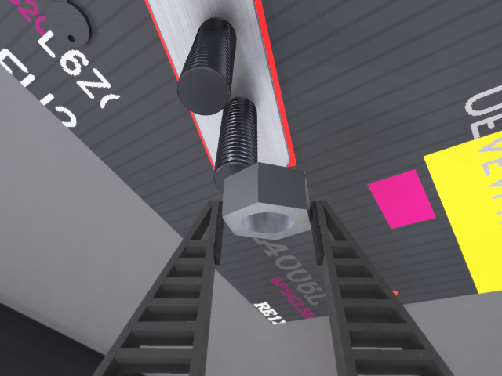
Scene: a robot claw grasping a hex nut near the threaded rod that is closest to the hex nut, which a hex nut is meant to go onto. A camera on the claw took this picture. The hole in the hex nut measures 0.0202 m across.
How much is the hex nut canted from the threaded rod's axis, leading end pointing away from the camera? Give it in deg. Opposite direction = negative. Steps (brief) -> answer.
If it were straight, the hex nut would be seen about 40° from end-on
It's seen about 60° from end-on
Its rear end leans 60 - 40 = 20° away from the camera, so its leading end points towards the camera
Answer: -20
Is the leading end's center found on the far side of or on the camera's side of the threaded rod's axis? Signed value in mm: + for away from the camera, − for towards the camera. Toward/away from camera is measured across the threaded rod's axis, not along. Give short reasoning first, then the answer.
Leading end at [267, 185], threaded rod at [235, 180]
Gap along the axis ≈ 8.7 mm
Pushed straight on, it lands at [267, 172]
Its miss has a component of 8.0 px towards the camera
Scale that way ≈ 1.79 px/mm
Offset = 8.0 / 1.79 = 4.5 mm
Answer: -4.5
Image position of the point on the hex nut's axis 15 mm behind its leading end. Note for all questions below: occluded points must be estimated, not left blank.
[267, 218]
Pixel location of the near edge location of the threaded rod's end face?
[235, 163]
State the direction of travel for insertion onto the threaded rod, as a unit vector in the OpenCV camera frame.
[0.01, -0.65, 0.76]
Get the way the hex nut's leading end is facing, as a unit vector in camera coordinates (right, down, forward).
[0.02, -0.87, 0.49]
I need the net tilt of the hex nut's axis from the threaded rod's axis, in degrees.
20°
